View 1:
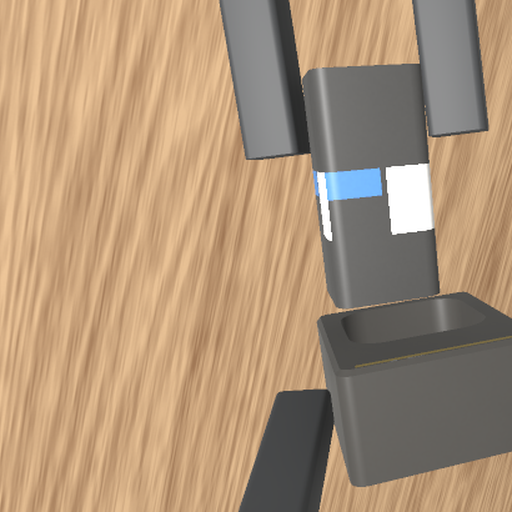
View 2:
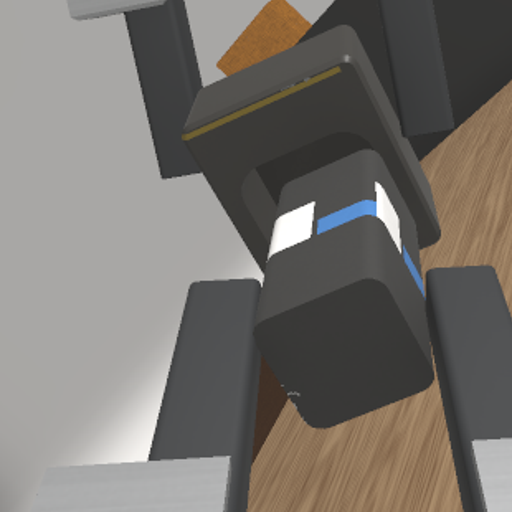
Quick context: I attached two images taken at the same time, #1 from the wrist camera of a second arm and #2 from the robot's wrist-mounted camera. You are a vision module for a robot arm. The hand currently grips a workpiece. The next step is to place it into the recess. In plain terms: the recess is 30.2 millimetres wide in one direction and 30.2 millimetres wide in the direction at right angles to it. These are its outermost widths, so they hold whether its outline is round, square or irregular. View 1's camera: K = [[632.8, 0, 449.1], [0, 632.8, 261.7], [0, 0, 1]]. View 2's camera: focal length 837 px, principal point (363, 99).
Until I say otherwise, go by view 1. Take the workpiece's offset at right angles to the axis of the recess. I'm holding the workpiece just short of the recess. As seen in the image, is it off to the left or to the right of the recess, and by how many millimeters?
To the left, 6 mm
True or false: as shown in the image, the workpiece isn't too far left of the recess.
False
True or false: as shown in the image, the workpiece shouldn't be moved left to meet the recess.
True
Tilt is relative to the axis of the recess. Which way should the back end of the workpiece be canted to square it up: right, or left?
It should be canted left.
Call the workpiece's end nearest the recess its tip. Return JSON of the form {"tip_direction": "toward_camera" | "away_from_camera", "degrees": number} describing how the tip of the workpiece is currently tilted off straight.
{"tip_direction": "away_from_camera", "degrees": 2}
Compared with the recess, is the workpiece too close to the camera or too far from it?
Too close
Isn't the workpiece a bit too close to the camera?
Yes
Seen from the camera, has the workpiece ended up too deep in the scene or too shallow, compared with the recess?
Too shallow
